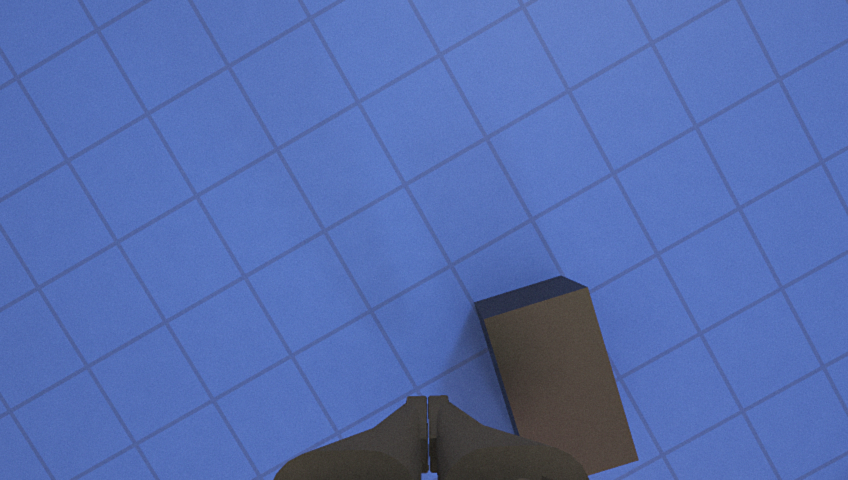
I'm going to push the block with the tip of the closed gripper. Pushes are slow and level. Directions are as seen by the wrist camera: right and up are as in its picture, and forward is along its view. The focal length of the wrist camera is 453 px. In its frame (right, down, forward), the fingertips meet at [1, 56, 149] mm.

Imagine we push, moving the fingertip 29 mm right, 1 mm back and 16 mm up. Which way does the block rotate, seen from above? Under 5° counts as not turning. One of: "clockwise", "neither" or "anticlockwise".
clockwise
